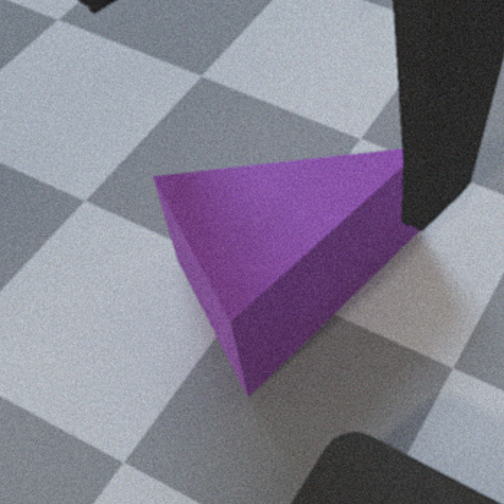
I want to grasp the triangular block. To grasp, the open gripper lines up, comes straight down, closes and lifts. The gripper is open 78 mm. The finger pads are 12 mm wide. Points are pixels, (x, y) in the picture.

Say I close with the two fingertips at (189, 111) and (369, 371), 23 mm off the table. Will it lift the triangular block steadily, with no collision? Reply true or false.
true
